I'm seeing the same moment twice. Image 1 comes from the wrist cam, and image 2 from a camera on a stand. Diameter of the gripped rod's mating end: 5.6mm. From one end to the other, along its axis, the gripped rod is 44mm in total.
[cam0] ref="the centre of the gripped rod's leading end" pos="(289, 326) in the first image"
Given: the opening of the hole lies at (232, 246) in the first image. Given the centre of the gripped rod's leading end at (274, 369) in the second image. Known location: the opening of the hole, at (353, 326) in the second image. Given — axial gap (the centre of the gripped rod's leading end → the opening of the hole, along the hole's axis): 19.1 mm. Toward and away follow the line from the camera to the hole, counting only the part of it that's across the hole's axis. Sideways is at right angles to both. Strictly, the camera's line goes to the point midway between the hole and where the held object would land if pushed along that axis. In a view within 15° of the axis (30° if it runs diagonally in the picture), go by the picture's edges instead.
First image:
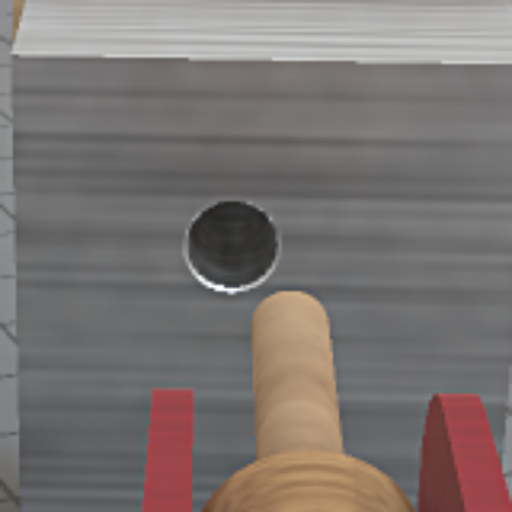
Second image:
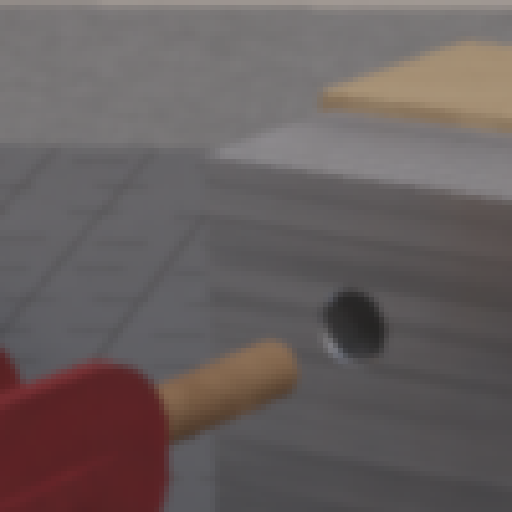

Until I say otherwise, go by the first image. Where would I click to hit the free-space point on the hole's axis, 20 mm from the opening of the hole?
(234, 344)
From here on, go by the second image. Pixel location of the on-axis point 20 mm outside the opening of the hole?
(234, 376)
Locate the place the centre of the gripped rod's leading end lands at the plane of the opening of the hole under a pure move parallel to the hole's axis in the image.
(386, 321)
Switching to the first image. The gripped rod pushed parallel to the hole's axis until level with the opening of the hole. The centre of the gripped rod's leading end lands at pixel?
(282, 234)
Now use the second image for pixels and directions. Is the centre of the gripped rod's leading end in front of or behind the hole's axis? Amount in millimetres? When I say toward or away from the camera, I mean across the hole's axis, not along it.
4 mm in front
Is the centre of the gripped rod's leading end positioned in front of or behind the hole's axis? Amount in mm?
4 mm in front
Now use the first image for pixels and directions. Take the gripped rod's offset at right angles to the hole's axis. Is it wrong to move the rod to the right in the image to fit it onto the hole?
Yes
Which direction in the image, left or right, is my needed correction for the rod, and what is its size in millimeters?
Left, 4 mm
